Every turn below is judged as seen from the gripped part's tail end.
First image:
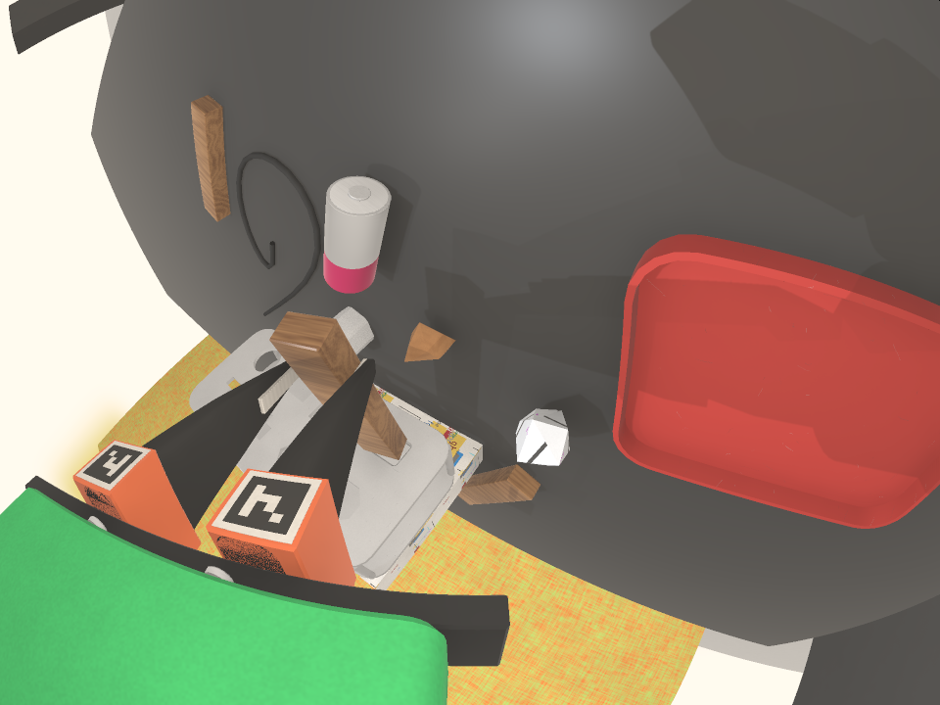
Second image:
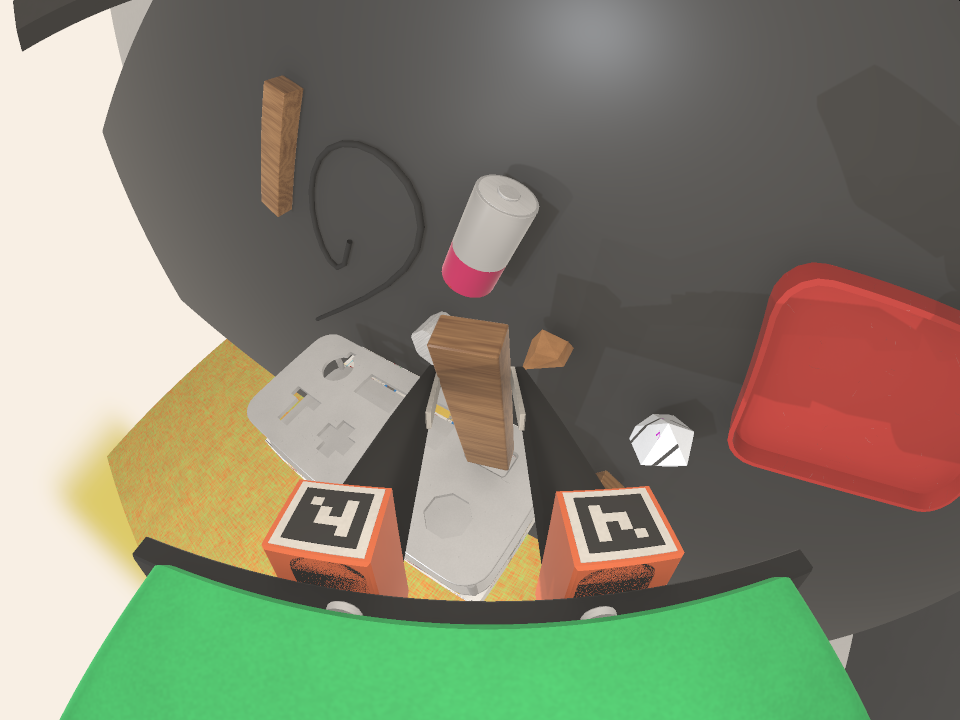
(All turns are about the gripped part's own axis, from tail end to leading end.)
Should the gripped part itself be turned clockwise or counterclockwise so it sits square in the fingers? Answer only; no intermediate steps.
counterclockwise
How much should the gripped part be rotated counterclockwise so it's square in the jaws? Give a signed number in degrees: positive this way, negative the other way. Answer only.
15
